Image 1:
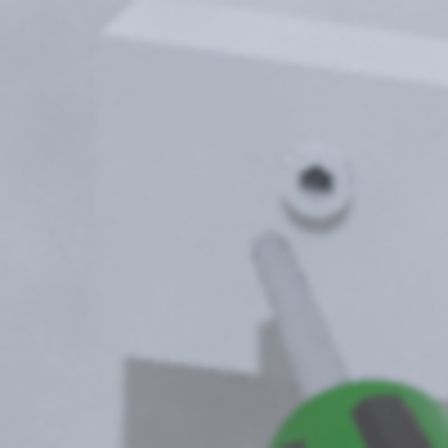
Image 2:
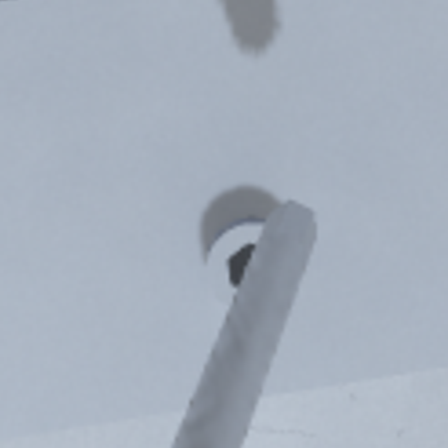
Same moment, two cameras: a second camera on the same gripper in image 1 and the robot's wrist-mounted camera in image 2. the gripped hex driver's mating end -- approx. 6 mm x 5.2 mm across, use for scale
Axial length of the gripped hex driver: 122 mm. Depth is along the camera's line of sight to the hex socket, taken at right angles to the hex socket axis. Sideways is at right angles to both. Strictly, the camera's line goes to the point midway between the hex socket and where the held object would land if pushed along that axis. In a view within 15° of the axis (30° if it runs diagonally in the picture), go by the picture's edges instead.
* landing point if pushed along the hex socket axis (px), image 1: [278, 224]
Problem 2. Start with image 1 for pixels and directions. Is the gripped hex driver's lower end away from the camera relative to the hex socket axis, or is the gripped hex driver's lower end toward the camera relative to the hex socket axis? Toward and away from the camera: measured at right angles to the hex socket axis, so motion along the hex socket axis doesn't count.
away
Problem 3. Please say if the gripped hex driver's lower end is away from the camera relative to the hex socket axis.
yes
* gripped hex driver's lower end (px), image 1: [269, 248]
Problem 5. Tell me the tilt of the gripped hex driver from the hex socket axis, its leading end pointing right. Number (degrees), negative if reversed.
-12
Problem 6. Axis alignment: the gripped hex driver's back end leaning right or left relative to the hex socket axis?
right
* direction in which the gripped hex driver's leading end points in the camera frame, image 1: [-0.25, -0.38, 0.89]
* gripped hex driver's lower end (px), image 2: [293, 223]
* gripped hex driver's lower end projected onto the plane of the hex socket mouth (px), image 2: [286, 199]
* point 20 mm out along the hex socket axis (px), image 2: [263, 319]
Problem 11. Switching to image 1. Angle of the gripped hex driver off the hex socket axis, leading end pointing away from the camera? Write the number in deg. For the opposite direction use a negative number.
+9
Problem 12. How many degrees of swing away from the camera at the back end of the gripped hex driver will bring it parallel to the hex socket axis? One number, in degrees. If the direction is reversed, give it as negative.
+9
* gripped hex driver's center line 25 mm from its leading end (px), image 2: [256, 318]
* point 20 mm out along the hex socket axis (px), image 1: [300, 227]
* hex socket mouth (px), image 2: [251, 268]
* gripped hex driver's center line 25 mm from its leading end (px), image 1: [291, 300]
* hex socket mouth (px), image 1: [316, 183]
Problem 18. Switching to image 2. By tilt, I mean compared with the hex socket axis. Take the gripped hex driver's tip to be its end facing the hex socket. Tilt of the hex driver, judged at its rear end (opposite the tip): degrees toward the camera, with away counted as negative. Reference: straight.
-4°
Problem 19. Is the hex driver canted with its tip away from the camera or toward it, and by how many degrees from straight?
Tip toward the camera, 4°
